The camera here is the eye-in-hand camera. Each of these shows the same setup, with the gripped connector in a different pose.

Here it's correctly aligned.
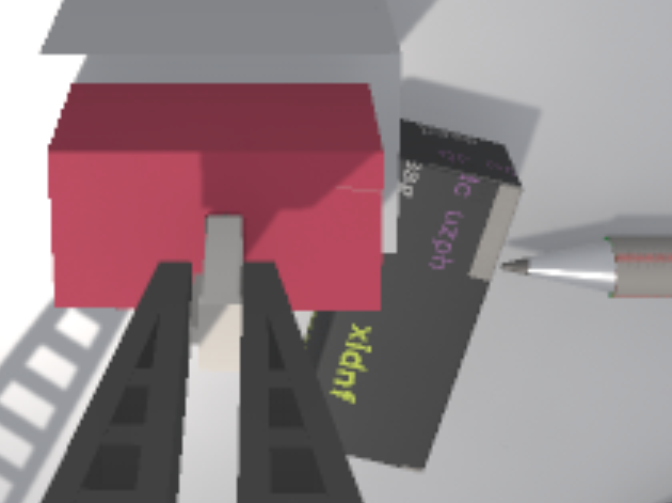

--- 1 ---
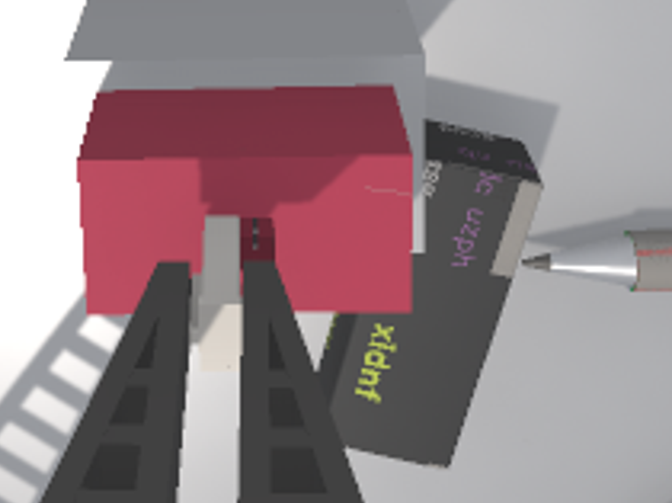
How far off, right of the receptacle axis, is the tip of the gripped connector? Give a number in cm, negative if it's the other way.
-0.5

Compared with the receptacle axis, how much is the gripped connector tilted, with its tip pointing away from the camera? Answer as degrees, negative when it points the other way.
0

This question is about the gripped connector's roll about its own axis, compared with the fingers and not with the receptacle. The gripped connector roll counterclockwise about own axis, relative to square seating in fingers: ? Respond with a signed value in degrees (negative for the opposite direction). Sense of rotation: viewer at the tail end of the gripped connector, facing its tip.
0

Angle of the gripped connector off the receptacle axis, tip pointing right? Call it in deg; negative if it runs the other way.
-1
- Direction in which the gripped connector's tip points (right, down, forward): [0.04, -0.28, 0.96]

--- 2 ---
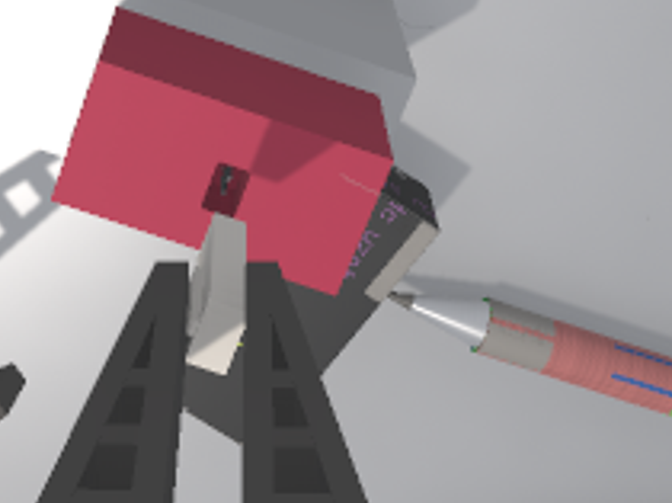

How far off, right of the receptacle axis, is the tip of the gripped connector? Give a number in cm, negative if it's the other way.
0.0

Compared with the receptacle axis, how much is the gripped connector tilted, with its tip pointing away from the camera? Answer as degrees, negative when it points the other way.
0

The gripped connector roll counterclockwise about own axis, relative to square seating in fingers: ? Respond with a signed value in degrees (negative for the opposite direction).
-20

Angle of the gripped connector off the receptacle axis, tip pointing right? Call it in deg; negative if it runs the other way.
0
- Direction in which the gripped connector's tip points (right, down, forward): [0.06, -0.28, 0.96]

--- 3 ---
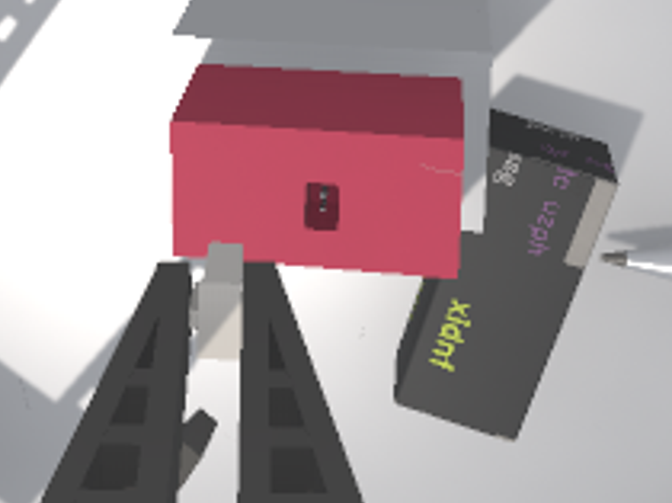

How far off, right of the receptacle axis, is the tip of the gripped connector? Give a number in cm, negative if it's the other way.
-1.2

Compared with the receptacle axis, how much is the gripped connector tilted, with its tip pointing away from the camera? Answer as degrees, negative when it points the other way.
+17

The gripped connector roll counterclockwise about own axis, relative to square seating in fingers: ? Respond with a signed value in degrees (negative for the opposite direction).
-2

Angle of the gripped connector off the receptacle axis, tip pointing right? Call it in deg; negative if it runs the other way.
-4
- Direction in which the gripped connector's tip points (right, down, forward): [0.06, -0.01, 1.00]

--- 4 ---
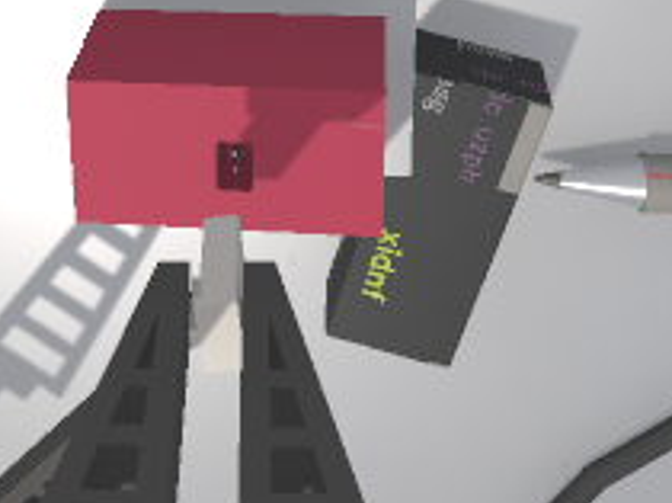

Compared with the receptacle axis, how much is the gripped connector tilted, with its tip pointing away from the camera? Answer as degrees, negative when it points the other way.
+7

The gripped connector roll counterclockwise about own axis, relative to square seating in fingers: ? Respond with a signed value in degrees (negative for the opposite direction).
+6

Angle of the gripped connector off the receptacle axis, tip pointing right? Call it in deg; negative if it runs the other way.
-4
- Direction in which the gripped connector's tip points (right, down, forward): [0.06, -0.28, 0.96]

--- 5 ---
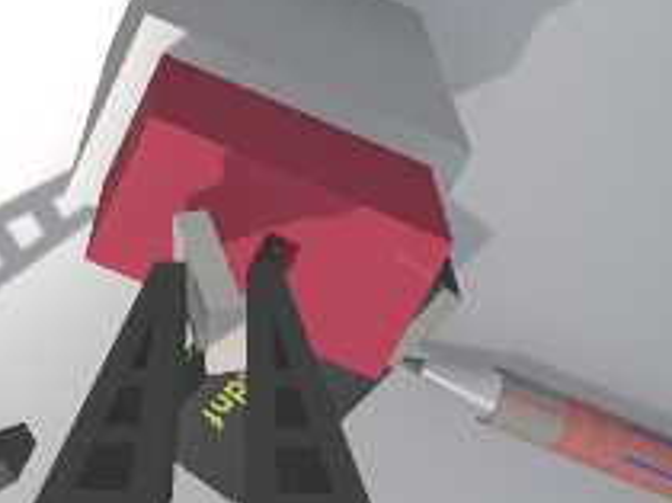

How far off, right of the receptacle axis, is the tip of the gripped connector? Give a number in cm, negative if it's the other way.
-1.2

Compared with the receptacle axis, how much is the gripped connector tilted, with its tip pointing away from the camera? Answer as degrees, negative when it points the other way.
-4

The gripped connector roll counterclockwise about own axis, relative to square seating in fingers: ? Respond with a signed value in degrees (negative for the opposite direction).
-1

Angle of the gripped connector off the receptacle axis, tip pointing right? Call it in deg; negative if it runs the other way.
-14
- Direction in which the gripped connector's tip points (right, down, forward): [-0.19, -0.33, 0.92]
